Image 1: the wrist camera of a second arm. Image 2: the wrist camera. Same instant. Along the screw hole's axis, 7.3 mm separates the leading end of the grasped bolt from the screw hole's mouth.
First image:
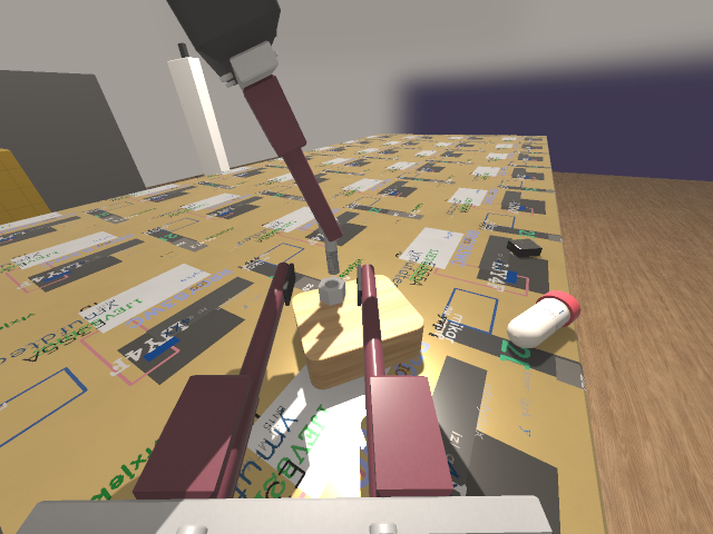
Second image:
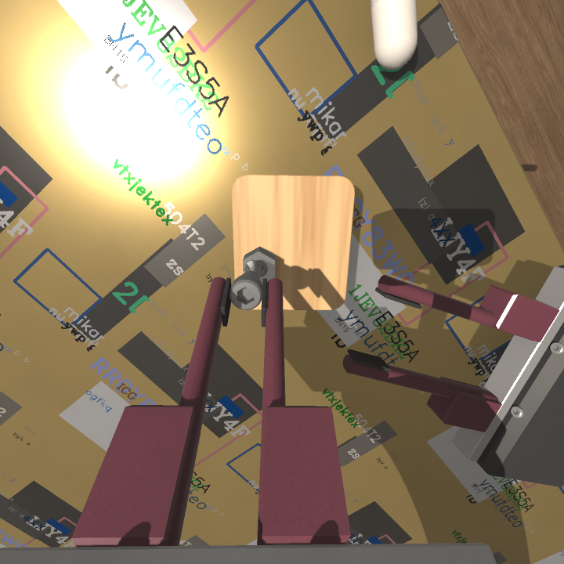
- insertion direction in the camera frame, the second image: [-0.02, -0.32, 0.95]
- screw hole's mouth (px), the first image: (331, 283)
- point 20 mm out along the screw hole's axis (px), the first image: (328, 258)
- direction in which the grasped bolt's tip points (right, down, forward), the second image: [-0.01, -0.33, 0.94]
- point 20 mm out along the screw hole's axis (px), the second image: (256, 281)
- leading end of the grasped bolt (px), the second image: (253, 267)
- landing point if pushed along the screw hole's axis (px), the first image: (334, 281)
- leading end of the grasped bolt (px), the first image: (333, 272)
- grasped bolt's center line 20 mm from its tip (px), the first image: (330, 245)

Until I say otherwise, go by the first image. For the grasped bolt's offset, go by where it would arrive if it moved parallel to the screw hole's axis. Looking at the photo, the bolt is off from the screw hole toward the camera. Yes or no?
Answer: No

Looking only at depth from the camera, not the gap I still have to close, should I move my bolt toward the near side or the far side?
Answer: Toward the near side.
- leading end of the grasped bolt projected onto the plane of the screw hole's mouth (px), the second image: (254, 263)
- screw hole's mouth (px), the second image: (258, 269)

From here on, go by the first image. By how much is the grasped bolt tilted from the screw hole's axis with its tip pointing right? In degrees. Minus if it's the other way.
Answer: 1
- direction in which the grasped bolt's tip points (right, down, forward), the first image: [0.05, 0.85, 0.52]
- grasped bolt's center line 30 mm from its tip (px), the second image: (247, 289)
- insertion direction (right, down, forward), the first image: [0.04, 0.85, 0.52]
